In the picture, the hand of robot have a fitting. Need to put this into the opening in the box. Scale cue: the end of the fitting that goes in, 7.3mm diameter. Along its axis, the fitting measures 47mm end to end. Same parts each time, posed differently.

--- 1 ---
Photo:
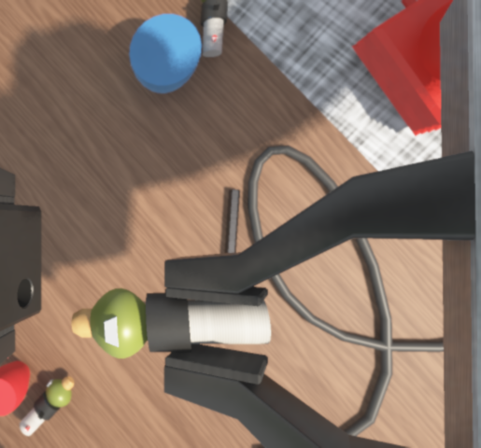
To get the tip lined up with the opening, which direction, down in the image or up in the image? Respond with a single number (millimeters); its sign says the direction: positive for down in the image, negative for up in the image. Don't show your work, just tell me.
-7
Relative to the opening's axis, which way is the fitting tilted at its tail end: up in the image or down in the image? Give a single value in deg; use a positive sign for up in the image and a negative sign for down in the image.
6

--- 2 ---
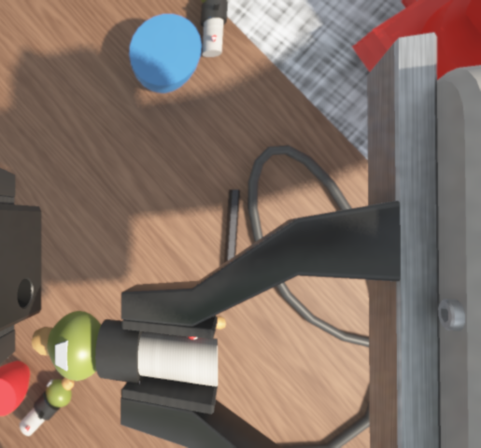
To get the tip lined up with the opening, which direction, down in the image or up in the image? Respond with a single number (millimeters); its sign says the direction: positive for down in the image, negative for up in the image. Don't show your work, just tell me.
-12
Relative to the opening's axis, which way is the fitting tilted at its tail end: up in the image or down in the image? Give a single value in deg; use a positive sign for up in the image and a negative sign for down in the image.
0

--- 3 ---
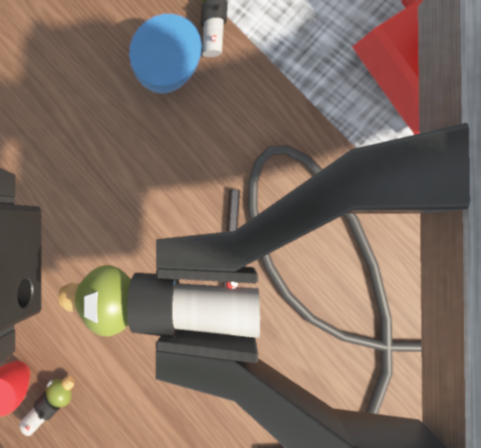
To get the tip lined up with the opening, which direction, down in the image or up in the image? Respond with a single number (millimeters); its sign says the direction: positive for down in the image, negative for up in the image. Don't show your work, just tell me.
0
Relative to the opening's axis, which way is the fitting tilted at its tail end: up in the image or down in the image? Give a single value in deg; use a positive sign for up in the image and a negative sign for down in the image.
0

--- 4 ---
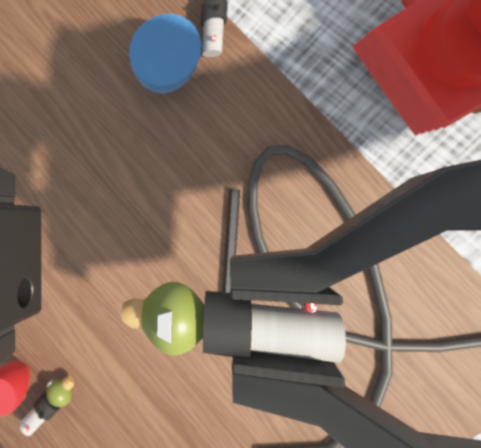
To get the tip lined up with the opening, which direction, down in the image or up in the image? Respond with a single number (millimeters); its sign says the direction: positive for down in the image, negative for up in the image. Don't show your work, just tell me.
-3
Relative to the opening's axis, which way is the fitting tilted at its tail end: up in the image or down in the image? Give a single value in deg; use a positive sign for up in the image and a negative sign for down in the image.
-1
